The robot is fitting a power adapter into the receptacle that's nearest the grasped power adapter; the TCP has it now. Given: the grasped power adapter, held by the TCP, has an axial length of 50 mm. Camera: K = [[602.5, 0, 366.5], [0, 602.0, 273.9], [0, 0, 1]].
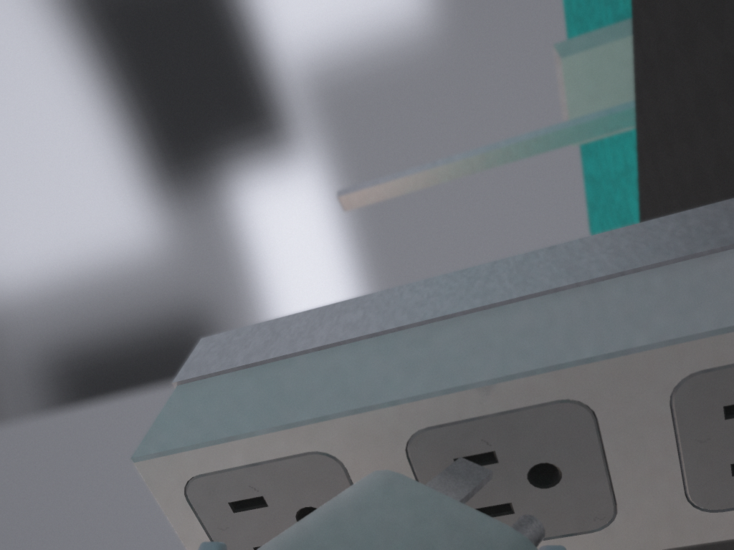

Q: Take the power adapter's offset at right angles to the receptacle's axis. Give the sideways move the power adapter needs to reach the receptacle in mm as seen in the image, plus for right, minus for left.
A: +3 mm
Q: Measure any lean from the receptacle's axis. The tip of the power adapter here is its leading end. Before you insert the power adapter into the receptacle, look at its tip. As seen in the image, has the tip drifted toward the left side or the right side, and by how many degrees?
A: The right side, 30 degrees
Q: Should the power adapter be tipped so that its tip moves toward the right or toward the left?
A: Its tip should move toward the left.
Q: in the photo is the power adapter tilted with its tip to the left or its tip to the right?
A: right
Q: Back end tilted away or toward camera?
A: toward
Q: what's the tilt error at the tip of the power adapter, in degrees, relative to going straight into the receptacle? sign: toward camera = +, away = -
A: -19°
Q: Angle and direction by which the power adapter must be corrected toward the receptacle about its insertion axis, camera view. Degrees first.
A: 18° counterclockwise
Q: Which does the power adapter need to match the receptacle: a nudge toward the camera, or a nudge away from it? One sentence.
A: It needs a nudge away from the camera.
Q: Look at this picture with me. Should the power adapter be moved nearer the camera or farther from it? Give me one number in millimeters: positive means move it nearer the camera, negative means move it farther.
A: -2 mm
